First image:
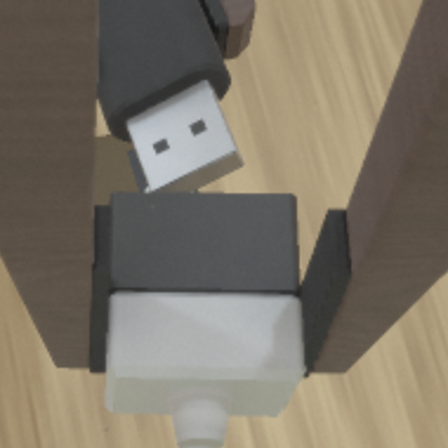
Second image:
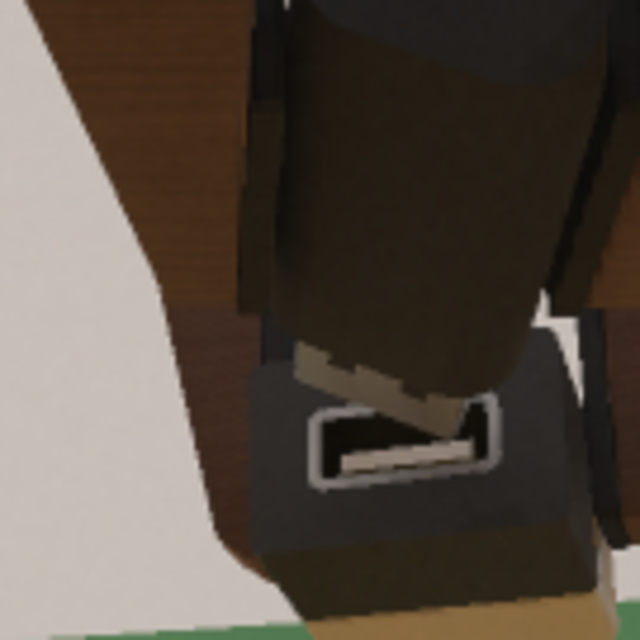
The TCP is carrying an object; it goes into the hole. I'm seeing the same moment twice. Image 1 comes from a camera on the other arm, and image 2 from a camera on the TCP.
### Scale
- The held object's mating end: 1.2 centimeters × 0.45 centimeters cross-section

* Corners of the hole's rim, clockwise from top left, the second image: (318,420), (486,399), (489,459), (319,480)
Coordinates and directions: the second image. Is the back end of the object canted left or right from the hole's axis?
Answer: Right
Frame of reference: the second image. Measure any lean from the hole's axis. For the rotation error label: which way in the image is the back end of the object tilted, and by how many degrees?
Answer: Right, 14°
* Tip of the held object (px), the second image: (384,384)
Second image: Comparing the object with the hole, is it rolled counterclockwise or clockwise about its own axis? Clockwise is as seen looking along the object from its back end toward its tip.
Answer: Clockwise
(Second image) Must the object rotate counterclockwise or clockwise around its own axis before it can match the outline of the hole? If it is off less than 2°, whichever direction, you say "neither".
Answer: Counterclockwise
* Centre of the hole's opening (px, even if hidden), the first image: (197,222)
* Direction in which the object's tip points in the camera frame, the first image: [0.26, 0.88, -0.40]
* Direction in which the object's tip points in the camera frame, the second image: [0.05, 0.42, 0.91]
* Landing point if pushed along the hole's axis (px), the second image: (400,417)
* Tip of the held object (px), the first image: (198,179)
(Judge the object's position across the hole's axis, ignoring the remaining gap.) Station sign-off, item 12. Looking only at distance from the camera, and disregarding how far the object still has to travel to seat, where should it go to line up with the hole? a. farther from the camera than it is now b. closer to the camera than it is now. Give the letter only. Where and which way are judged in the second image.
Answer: b
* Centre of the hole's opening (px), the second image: (402,439)
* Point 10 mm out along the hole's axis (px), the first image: (196,154)
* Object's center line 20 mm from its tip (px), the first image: (152,61)
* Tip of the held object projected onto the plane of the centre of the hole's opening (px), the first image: (199,215)
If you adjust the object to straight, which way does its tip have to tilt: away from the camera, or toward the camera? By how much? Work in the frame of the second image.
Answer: Toward the camera, 10 degrees
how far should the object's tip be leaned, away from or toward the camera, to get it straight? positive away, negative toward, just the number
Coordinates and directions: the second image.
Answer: -10°
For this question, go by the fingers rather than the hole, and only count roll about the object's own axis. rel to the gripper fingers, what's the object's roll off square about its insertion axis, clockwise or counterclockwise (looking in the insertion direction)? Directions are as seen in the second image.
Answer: clockwise
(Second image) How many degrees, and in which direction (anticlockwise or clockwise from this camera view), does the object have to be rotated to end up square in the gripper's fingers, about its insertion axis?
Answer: 24°, anticlockwise
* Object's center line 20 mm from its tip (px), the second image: (407,252)
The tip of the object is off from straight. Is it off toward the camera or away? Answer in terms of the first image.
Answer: toward
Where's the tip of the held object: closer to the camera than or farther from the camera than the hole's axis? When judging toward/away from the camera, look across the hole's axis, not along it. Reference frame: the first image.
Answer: Closer
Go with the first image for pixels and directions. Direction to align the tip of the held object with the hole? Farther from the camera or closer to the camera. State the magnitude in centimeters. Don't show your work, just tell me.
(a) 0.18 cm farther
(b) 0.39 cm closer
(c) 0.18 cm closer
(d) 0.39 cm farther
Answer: a
